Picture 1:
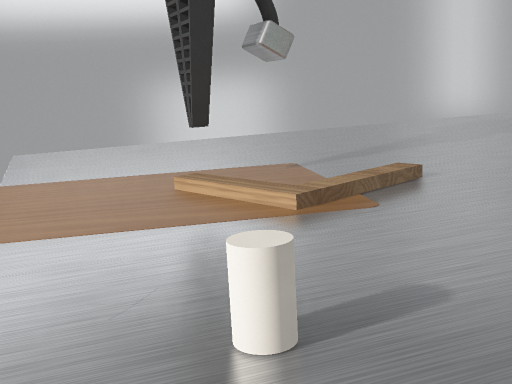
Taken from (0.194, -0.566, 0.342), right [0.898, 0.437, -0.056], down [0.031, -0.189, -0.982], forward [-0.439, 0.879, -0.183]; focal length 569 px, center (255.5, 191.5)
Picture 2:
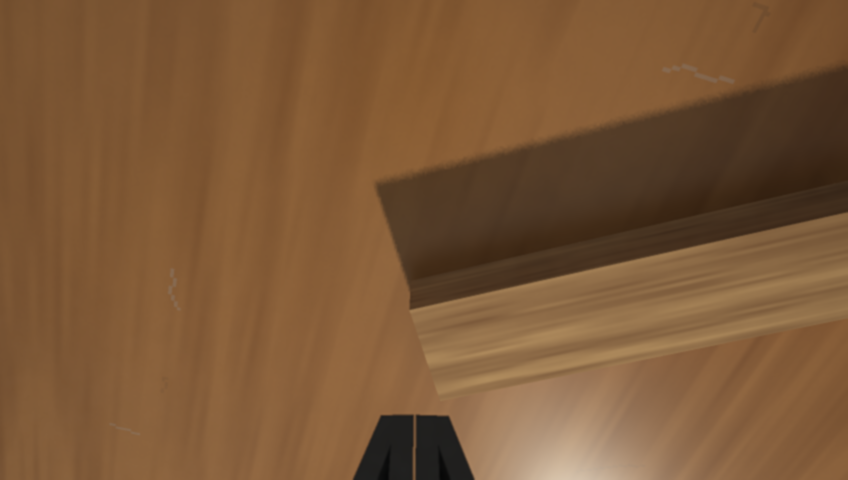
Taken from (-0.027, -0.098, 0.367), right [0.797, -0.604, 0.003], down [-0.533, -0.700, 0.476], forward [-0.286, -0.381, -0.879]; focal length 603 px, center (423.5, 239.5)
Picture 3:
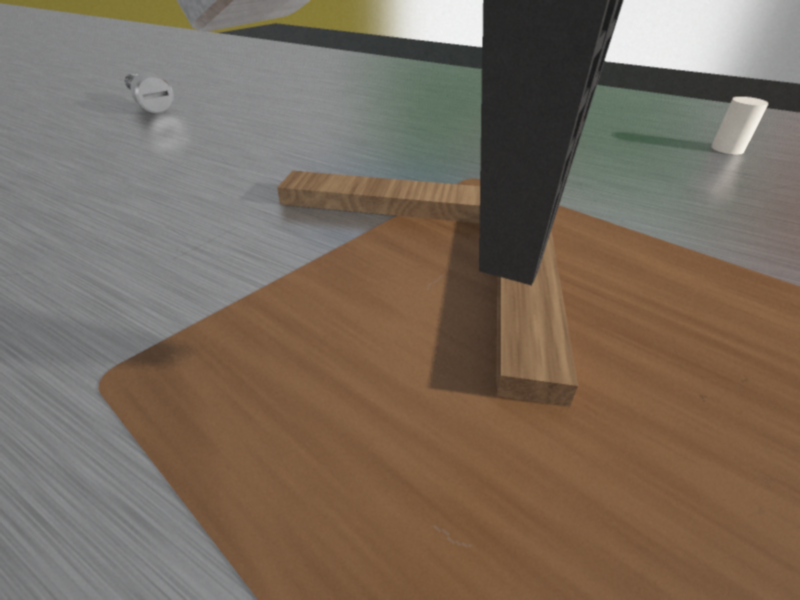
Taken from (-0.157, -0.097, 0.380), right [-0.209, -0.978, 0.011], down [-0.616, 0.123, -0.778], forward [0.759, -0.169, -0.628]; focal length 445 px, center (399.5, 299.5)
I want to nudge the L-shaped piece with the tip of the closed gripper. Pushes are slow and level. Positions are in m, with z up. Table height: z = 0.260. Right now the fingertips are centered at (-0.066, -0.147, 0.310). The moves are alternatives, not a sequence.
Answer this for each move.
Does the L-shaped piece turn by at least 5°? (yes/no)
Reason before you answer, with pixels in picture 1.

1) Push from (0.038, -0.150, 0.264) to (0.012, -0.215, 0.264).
Center of mass: (297, 185)
Path: (314, 182) to (247, 197)
Looking along the push, its line passes 0.001 m left of the center of mass.
That leaves almost no lever to turn it.
Answer: no

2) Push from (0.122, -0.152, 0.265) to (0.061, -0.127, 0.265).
Center of mass: (297, 185)
Path: (422, 185) to (350, 178)
Looking along the push, its line passes 0.048 m right of the center of mass.
Pushing on the right turns it counterclockwise.
Answer: yes

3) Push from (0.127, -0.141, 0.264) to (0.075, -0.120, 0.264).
Center of mass: (297, 185)
Path: (432, 183) to (370, 177)
Looking along the push, its line passes 0.060 m right of the center of mass.
Pushing on the right turns it counterclockwise.
Answer: yes

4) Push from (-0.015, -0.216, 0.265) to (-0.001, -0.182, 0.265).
Center of mass: (297, 185)
Path: (213, 196) to (251, 188)
Looking along the push, its line passes 0.024 m left of the center of mass.
Pushing on the left turns it clockwise.
Answer: yes

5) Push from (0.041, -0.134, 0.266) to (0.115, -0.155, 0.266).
Center of mass: (297, 185)
Path: (324, 177) to (412, 184)
Looking along the push, its line passes 0.034 m left of the center of mass.
Pushing on the left turns it clockwise.
Answer: yes
